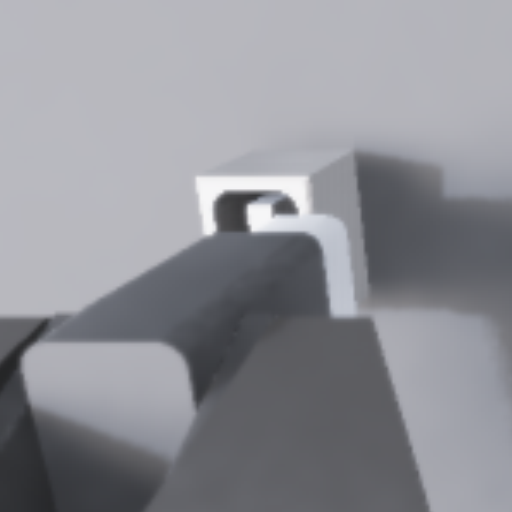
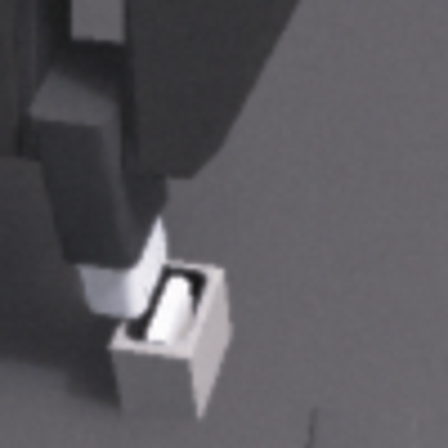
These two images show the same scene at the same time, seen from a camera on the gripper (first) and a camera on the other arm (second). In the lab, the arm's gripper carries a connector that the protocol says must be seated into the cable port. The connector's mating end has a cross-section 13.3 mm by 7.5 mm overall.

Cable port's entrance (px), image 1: [263, 261]
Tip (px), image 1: [314, 282]
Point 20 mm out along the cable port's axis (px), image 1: [156, 339]
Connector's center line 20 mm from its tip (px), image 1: [222, 367]
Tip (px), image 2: [128, 279]
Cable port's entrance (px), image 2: [167, 304]
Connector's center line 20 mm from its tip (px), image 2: [104, 167]
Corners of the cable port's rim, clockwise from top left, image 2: [152, 263], [211, 271], [182, 348], [121, 339]
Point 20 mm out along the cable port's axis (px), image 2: [149, 194]
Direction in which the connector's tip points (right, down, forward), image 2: [0.01, 0.65, 0.76]
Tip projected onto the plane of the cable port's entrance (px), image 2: [130, 291]
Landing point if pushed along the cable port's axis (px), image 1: [322, 275]

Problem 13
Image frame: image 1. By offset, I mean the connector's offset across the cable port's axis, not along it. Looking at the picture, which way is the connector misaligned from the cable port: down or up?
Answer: Down

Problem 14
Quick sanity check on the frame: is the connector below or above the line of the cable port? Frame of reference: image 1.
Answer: Below

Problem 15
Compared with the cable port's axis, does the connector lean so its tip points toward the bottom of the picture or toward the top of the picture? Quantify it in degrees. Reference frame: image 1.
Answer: 0°

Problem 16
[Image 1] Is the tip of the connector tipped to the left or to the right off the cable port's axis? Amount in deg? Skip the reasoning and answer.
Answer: 1° left
